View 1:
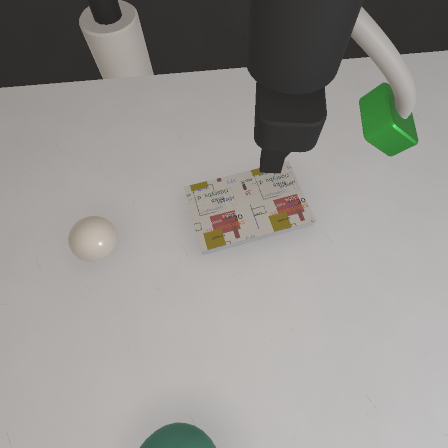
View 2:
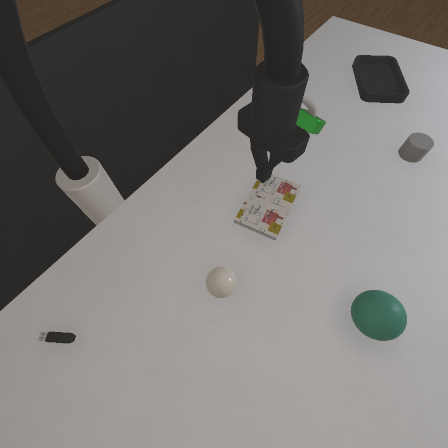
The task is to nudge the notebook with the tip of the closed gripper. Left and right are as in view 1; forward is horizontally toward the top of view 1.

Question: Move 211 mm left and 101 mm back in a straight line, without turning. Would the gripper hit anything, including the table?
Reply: No
